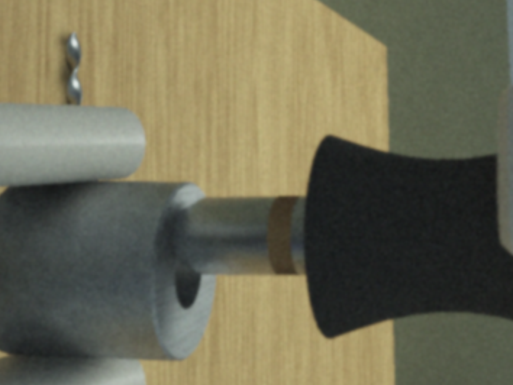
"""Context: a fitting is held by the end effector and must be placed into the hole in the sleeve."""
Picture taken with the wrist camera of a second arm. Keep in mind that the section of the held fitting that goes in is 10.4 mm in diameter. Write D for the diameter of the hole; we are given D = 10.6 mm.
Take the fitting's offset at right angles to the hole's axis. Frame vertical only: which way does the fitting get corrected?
Toward the bottom

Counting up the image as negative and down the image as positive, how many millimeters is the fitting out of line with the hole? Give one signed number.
-4.6 mm

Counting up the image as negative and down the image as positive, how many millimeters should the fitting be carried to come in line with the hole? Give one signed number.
+4.6 mm

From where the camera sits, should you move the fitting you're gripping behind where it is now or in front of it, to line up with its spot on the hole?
Behind

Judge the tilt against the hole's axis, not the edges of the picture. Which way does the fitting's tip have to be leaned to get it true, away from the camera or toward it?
Toward

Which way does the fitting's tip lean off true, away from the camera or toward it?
Away

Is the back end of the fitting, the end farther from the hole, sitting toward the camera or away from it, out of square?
Toward the camera
